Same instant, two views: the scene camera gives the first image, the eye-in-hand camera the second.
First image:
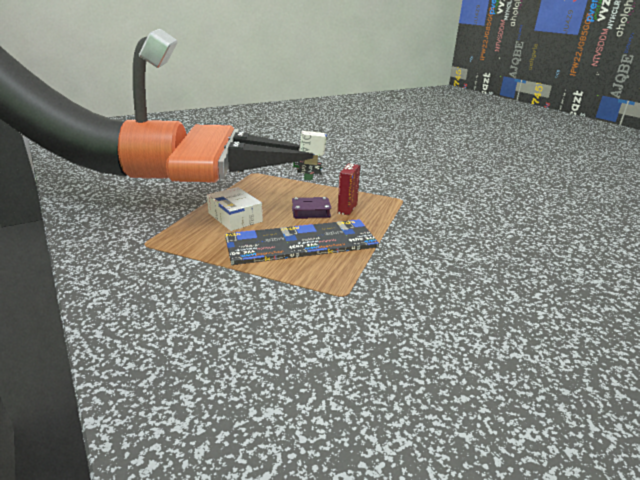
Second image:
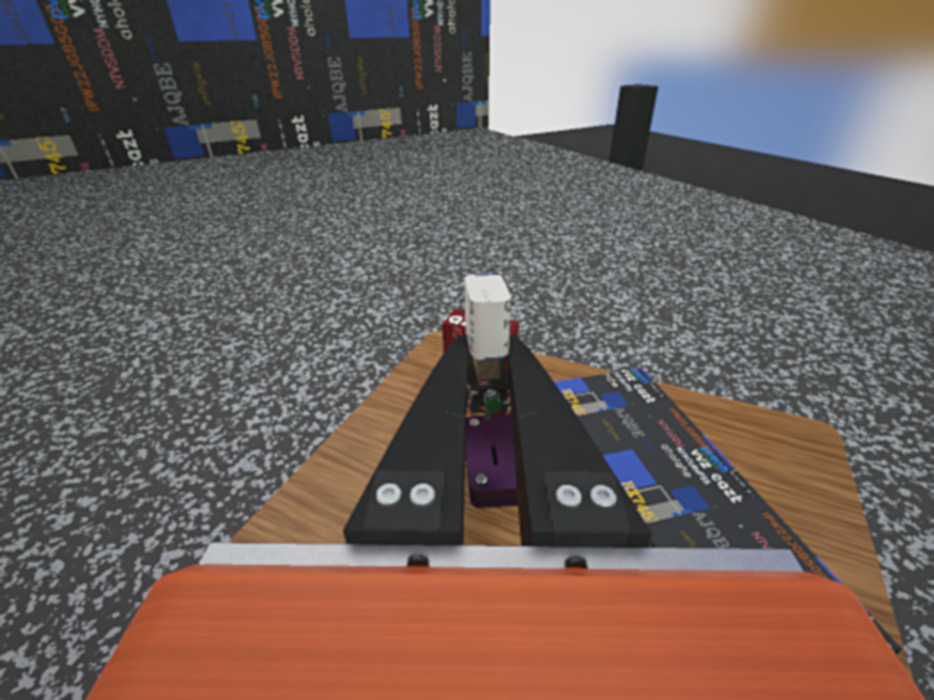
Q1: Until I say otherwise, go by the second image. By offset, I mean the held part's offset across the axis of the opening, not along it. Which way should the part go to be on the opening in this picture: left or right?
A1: right
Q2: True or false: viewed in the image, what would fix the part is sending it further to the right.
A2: True
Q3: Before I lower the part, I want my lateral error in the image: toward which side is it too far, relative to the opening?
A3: The left.
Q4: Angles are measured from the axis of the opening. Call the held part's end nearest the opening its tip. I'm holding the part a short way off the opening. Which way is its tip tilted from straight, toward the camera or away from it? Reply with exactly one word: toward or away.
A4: toward
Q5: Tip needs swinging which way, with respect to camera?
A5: Away from the camera.
